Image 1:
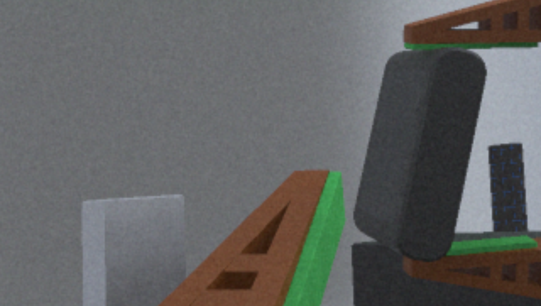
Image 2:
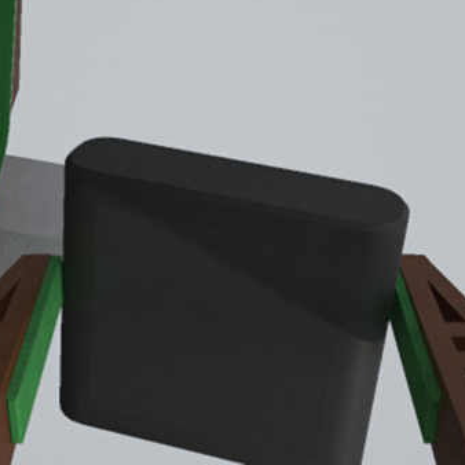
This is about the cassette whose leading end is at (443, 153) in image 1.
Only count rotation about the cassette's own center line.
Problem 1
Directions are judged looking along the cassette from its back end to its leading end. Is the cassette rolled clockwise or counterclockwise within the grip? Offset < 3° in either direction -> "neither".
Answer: Counterclockwise
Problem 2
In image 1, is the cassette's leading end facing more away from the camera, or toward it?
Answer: Toward
